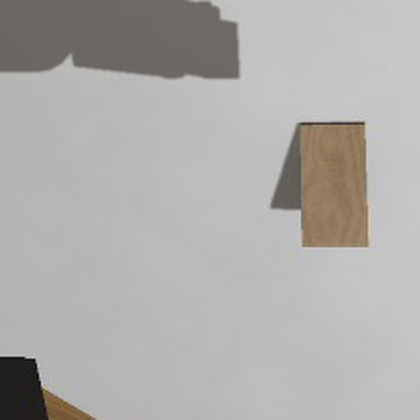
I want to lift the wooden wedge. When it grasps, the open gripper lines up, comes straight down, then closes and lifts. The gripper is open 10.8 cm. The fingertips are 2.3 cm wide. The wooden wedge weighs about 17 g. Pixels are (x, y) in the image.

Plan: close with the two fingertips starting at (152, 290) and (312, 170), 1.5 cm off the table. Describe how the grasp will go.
A finger hits the wooden wedge on the way in.
